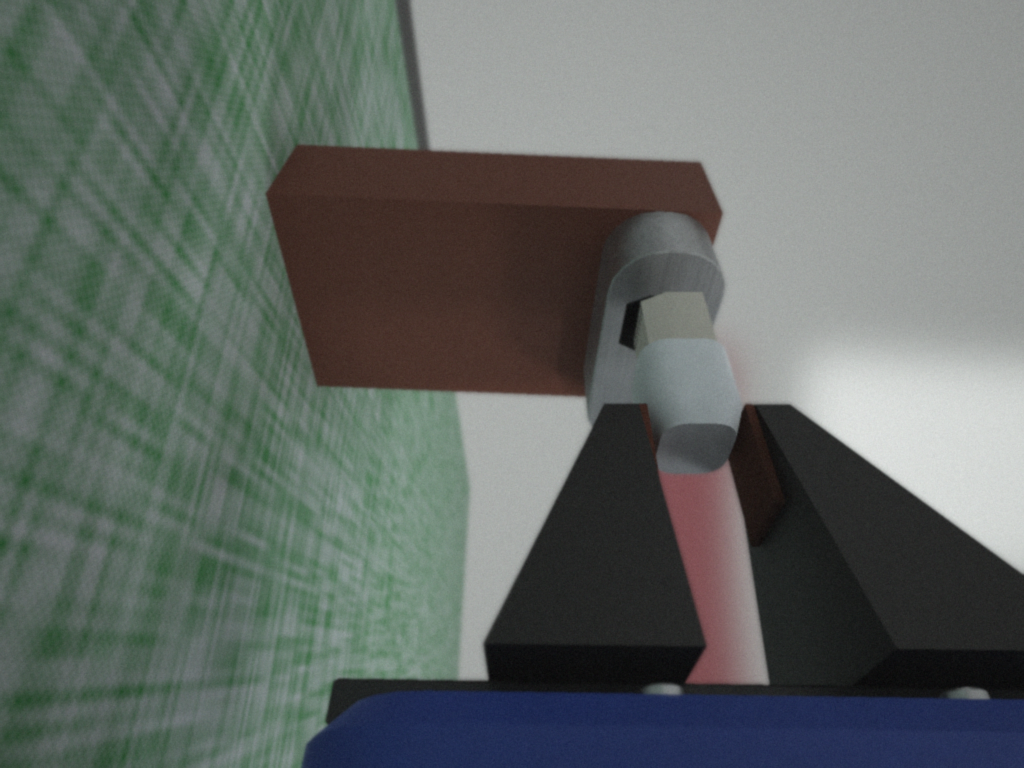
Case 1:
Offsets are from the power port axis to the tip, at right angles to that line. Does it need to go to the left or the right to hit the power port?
left
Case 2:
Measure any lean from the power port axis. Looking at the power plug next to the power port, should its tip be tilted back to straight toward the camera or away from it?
Its tip should be tilted back away from the camera.
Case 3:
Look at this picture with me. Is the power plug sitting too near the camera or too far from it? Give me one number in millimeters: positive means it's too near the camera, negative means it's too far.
+7 mm
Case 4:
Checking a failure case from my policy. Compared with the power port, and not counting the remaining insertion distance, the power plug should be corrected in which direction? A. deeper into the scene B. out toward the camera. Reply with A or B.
A
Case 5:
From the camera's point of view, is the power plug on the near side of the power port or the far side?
The near side.
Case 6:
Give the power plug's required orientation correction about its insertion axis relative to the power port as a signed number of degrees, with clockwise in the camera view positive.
3°
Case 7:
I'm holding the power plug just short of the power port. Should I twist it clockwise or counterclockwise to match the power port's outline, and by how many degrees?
Clockwise, 3 degrees.
